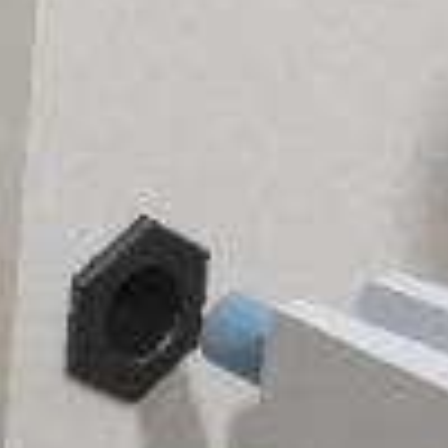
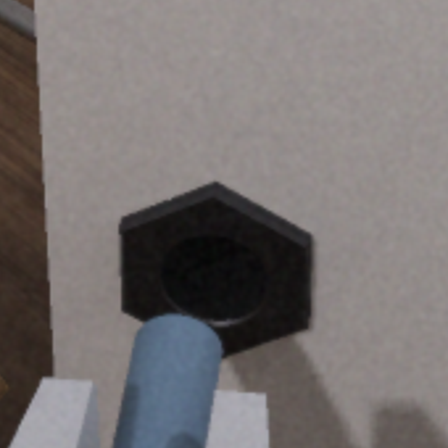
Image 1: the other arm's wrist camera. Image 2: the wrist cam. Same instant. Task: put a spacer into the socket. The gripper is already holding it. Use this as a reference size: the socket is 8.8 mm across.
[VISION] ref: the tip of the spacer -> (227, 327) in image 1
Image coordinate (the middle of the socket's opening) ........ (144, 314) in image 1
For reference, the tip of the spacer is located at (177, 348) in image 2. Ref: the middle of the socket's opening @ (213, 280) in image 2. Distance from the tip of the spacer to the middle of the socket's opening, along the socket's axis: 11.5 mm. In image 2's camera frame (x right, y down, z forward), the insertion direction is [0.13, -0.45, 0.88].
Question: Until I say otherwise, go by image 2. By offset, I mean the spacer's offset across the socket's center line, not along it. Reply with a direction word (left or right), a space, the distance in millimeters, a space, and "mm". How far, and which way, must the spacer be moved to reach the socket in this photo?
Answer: right 1.6 mm
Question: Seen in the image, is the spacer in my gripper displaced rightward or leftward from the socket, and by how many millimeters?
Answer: Leftward, 1.6 mm
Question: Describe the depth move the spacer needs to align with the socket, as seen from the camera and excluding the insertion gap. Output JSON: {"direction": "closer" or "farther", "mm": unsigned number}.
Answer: {"direction": "farther", "mm": 2.9}
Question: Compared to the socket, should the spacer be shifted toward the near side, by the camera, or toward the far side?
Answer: Toward the far side, 2.9 mm.
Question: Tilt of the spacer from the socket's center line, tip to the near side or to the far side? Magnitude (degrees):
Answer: 2 deg to the near side
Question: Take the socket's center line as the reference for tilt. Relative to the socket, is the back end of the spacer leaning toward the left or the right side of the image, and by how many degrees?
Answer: Toward the right side, 2 degrees
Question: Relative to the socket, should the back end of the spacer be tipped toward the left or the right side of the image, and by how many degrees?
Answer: Toward the left side, 2 degrees
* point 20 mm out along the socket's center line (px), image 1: (300, 393)
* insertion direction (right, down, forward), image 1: [-0.72, -0.40, 0.56]
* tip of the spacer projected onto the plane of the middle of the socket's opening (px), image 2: (200, 248)
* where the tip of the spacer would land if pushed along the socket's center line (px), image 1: (138, 283)
